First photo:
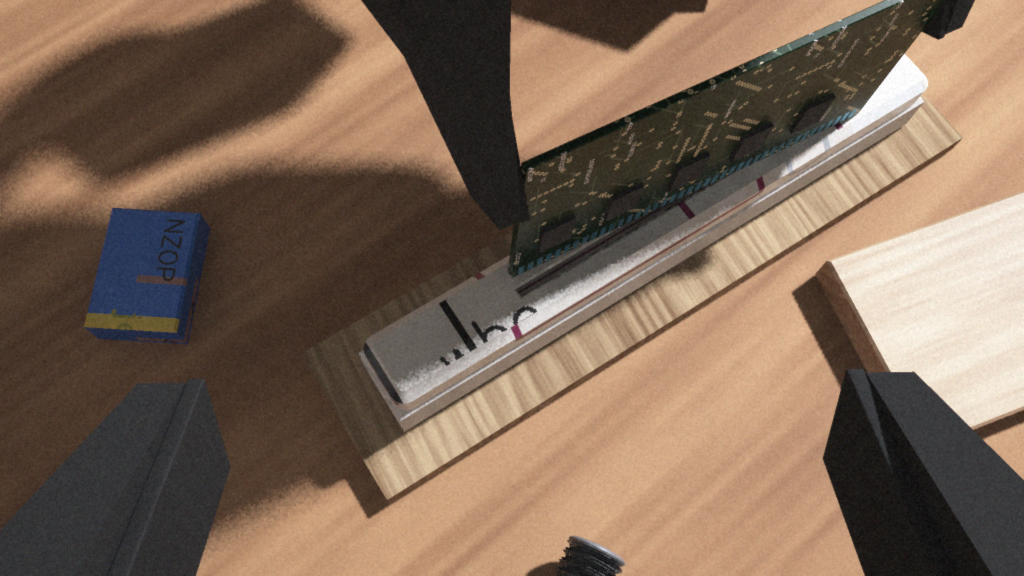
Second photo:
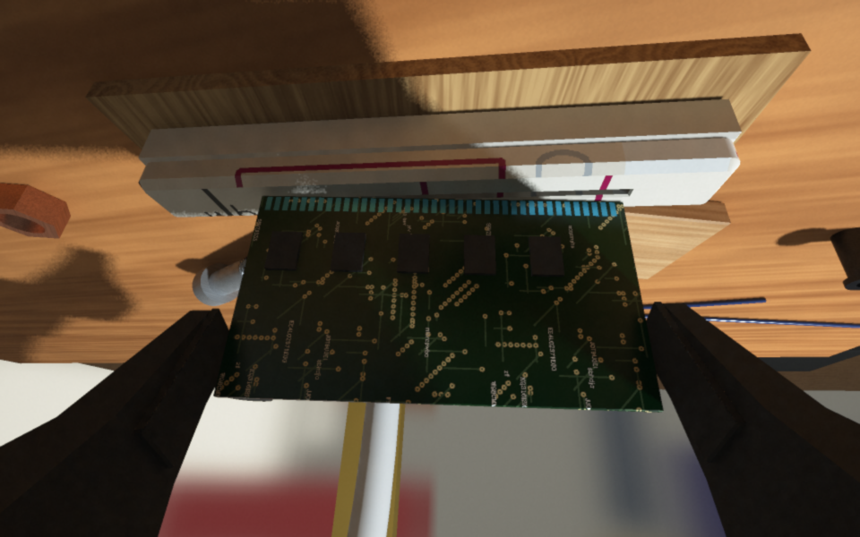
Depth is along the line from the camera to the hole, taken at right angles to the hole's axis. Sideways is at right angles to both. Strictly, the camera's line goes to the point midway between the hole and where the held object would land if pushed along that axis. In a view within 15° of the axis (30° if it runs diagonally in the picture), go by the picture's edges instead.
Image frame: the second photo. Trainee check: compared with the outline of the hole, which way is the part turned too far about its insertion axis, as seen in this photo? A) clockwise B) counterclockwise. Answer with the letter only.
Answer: A

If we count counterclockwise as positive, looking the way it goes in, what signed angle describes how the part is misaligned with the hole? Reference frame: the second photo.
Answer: -5°

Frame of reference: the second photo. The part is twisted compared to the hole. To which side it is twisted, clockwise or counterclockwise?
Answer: Clockwise

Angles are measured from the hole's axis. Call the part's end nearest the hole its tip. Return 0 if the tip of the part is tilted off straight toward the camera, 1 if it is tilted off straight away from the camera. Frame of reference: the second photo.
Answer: 0

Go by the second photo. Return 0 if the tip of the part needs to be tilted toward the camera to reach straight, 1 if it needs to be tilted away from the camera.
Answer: 1
